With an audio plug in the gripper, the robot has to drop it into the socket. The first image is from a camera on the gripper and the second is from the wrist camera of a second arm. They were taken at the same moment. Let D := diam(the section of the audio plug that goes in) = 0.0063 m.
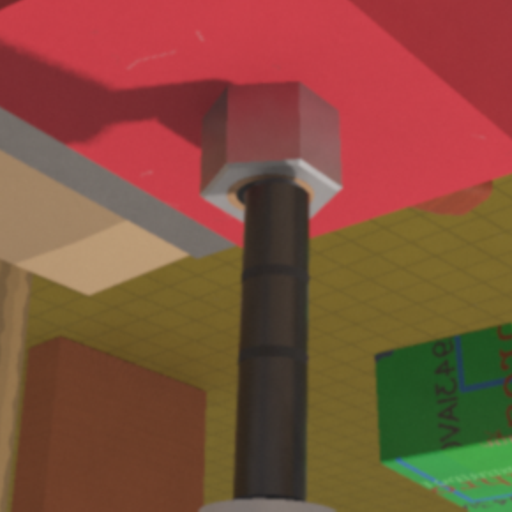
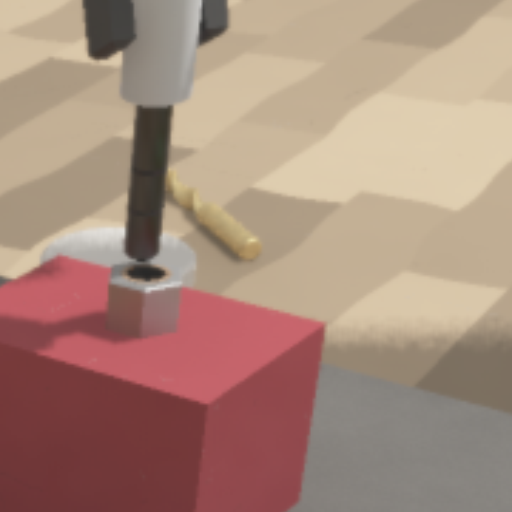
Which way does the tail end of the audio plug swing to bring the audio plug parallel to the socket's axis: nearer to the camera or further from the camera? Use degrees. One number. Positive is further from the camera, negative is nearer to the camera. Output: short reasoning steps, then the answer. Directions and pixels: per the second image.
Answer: If it were straight, the audio plug would be seen about 68° from end-on
It's seen about 63° from end-on
Its tail end leans 68 - 63 = 5° nearer to the camera, so its tip points further from the camera
=> 5
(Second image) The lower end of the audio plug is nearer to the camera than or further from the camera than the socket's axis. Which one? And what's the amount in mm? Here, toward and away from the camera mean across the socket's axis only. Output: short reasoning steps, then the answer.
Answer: The second image: tip at (141, 255), socket at (146, 273)
The first image: tip at (277, 186), socket at (270, 195)
Let g be the gap along the axis, d the offset away from the second image's camera, and s the offset to the right in the second image
s ≈ -1.2 mm
In the second image it looks 3.1 mm out along the axis: 0.92 g + 0.38 d = 3.1
In the first image it looks -0.8 mm out along the axis: 0.89 g - 0.43 d + 0.18 s = -0.8
Solving: g = 1.5 mm, d = 4.5 mm
=> 4.5 mm further
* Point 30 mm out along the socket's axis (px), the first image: (271, 504)
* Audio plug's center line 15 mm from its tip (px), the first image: (273, 339)
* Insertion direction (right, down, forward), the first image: [0.00, -0.80, 0.60]
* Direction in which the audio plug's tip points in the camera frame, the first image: [0.03, -0.84, 0.54]
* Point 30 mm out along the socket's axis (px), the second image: (161, 105)
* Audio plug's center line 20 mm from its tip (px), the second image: (150, 149)
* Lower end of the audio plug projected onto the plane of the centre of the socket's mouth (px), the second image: (140, 263)
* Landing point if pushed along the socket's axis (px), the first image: (277, 173)
